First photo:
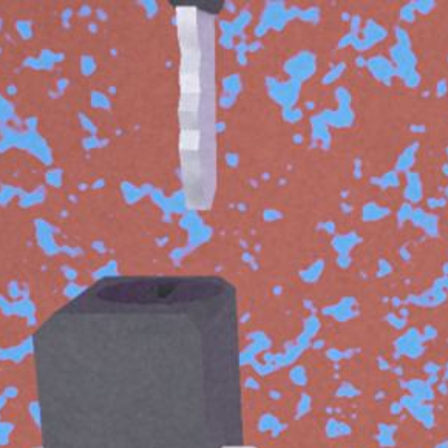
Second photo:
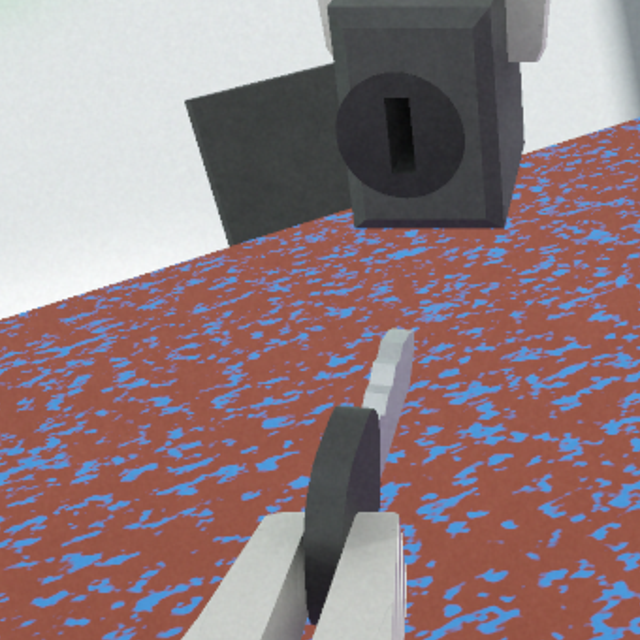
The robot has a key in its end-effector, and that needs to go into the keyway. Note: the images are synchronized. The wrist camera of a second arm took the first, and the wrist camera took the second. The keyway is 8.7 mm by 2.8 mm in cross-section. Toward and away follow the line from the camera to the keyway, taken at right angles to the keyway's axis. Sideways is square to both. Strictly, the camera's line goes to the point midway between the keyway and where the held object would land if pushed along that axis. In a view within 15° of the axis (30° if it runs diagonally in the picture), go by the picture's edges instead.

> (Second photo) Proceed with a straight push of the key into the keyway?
No. Swing the key's rear end 4 deg nearer to the camera, pivoting on its tip. Turn it 6 deg anticlockwise, as seen from its rear end. Move the key 8.5 mm to the left and 20.1 mm nearer to the camera. Then push it straight in.
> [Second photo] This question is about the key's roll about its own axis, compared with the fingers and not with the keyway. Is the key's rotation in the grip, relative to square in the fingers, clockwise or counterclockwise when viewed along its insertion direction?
Clockwise
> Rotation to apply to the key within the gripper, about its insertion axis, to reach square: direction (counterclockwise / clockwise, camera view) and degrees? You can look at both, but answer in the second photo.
counterclockwise, 6°
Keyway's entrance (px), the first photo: (161, 291)
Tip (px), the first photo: (198, 209)
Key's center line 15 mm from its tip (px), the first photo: (196, 89)
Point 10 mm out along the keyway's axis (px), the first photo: (155, 202)
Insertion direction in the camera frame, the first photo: [0.00, 0.95, 0.30]
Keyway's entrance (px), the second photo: (400, 136)
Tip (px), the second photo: (403, 339)
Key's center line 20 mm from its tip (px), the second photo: (371, 435)
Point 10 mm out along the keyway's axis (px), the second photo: (386, 167)
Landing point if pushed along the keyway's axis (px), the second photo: (411, 314)
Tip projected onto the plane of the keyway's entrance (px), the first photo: (201, 258)
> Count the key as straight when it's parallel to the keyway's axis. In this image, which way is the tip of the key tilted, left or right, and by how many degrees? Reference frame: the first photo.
Left, 2 degrees
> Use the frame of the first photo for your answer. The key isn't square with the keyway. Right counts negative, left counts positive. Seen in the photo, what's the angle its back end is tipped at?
-2°
